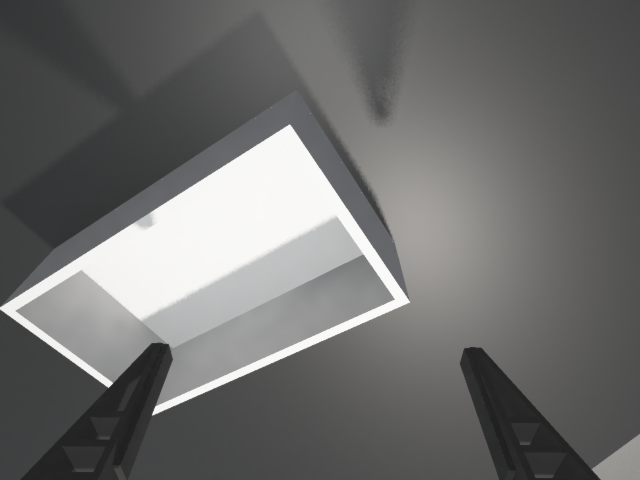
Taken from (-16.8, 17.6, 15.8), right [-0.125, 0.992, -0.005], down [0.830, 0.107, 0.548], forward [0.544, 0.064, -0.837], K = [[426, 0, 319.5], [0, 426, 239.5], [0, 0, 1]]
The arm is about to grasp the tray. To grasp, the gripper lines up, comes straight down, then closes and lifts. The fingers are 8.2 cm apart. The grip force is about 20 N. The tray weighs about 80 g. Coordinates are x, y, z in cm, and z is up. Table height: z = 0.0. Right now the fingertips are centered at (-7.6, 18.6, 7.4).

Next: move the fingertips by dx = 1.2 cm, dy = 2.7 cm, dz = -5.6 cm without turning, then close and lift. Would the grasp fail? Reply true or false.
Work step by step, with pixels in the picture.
Open fingertips: (279, 272) and (478, 274)
Their height above the table: 1.8 cm
Way in: clear.
The fingers overlap it by 2.1 cm from their tips.
Width at the pads: 1.8 cm
Once gripped, the pads press on it about 25° from head-on.
Weight: about 80 g
Center of mass: (216, 265), 6.8 cm horizontally from the middle of where it's gripped
The pads can hold that.
Answer: false
